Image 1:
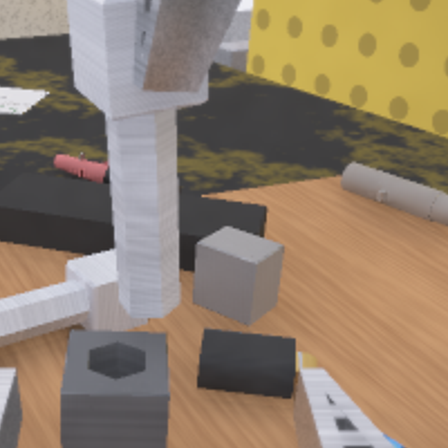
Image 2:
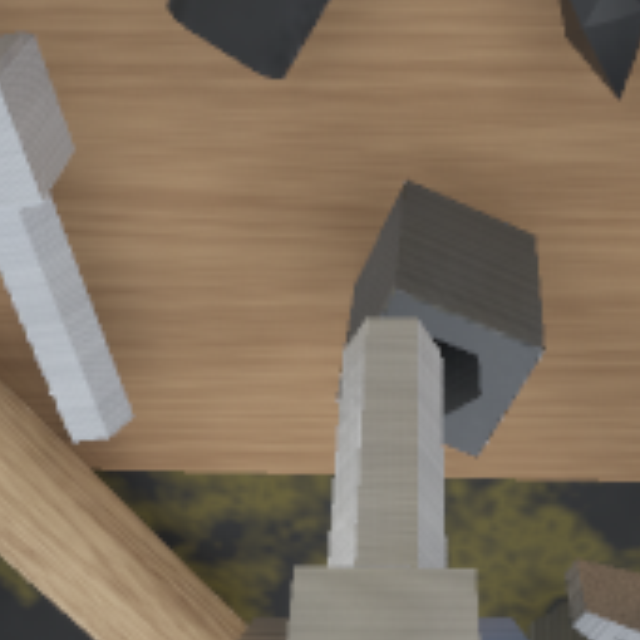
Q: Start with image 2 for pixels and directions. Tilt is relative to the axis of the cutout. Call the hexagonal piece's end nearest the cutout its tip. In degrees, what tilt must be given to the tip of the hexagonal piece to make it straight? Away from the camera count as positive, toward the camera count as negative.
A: +6°
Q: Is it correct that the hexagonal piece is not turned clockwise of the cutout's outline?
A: Yes
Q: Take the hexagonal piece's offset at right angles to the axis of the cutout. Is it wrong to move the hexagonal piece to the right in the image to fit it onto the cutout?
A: No
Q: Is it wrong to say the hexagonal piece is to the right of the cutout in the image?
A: Yes
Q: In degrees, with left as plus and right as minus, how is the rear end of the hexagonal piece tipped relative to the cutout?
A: -3°
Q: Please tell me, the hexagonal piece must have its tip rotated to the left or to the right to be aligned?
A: To the right.
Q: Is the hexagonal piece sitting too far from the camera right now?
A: No
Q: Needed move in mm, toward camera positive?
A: -10.1 mm
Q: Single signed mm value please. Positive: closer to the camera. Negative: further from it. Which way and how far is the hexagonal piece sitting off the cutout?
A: 10.1
